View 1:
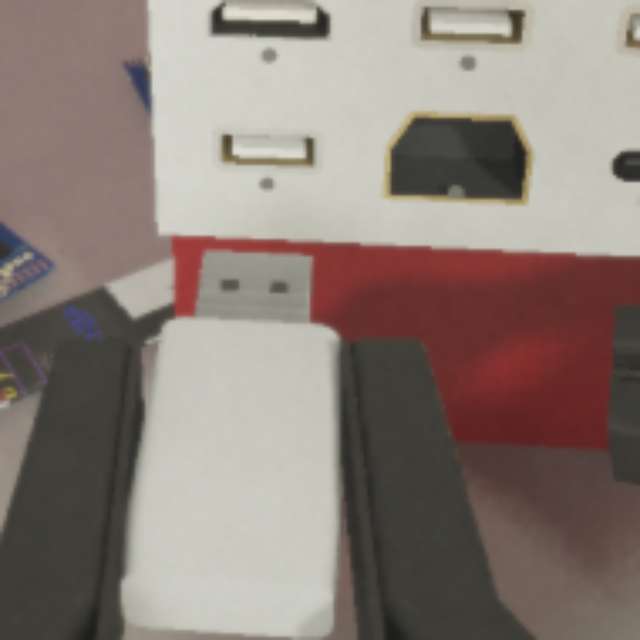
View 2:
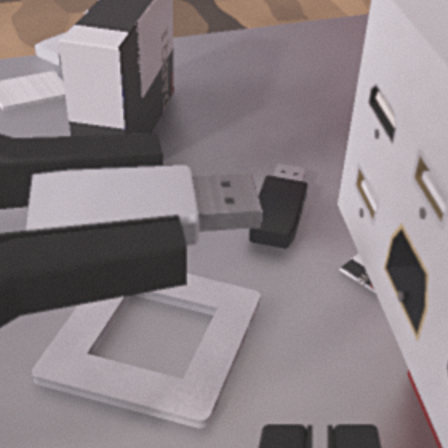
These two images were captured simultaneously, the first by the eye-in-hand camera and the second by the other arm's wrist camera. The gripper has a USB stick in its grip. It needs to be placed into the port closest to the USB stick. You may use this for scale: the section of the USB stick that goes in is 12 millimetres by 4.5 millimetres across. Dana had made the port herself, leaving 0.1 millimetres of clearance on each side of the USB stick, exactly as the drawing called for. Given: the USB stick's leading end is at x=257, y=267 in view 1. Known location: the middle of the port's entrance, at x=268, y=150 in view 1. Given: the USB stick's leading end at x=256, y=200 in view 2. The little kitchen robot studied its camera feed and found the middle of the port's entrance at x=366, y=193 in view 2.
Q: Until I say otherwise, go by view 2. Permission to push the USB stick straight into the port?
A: Yes. It's lined up and straight, so guide it straight in.

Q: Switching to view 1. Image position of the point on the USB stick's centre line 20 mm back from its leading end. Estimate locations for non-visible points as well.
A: x=245, y=405

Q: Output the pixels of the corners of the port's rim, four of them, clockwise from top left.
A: x=220, y=133, x=315, y=137, x=314, y=167, x=221, y=163

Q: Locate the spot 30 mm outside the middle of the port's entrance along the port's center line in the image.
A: x=253, y=312

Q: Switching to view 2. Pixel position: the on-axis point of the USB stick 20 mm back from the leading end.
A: x=151, y=206

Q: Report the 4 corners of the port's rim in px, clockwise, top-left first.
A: x=359, y=166, x=377, y=202, x=373, y=221, x=356, y=184

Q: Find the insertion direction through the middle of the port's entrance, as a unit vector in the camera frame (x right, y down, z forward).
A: [0.96, -0.06, 0.26]

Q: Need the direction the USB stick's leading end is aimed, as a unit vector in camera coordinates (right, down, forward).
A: [0.96, -0.06, 0.26]

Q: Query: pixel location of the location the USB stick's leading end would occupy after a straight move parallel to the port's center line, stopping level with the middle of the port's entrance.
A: x=366, y=193

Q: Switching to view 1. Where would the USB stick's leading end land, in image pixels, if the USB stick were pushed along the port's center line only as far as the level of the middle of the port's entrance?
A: x=268, y=150
